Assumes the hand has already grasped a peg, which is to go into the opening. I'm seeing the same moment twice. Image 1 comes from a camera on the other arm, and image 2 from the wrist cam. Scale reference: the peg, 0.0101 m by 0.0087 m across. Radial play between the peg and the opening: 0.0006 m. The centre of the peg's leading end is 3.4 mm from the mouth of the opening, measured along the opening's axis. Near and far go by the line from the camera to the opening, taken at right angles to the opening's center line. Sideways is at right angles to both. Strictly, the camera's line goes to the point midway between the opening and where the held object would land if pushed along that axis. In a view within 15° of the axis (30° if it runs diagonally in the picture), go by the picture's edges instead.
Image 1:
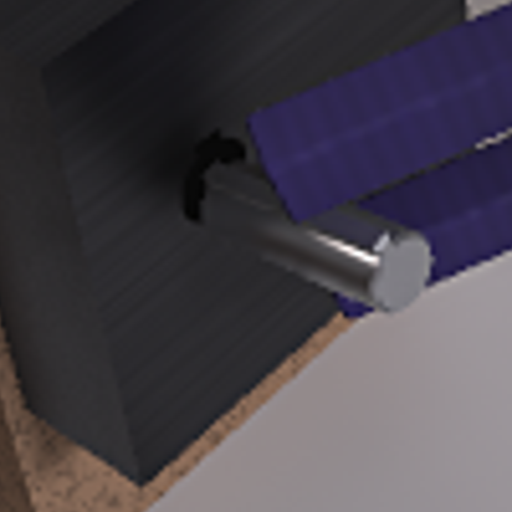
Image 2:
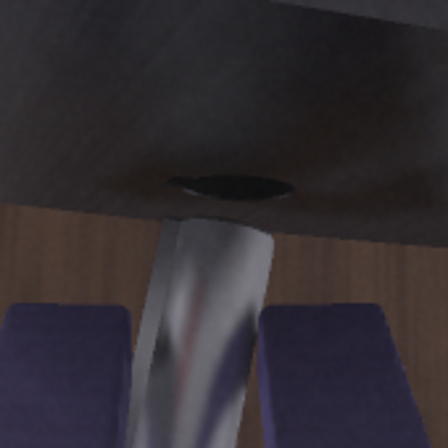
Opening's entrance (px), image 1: (215, 180)
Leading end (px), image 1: (229, 199)
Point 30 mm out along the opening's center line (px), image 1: (429, 303)
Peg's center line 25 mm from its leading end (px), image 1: (403, 272)
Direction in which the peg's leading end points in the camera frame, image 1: [-0.78, -0.27, 0.57]
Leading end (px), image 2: (228, 228)
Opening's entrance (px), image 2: (238, 188)
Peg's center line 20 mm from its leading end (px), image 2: (183, 446)
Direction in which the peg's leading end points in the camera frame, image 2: [0.20, -0.91, 0.38]
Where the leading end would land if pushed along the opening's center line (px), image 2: (229, 191)
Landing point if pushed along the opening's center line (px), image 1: (206, 185)
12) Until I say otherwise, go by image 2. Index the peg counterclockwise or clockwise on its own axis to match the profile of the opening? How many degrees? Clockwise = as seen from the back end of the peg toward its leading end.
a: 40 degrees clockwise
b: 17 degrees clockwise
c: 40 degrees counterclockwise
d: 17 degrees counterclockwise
b
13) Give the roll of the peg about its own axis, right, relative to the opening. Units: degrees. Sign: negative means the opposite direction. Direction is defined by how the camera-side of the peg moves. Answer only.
-17
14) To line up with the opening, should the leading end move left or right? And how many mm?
Right, 0.8 mm
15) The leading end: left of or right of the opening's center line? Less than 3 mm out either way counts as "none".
none
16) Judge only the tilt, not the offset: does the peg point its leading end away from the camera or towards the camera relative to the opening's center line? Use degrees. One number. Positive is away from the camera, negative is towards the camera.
3
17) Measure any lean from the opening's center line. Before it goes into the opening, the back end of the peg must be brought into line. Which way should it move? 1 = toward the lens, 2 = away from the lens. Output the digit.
2
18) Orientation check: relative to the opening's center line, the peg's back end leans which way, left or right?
Left
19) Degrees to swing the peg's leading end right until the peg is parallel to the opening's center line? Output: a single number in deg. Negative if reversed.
-9
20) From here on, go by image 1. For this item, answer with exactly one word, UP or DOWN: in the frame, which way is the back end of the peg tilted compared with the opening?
UP
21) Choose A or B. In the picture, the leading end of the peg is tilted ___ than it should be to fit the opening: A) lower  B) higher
A
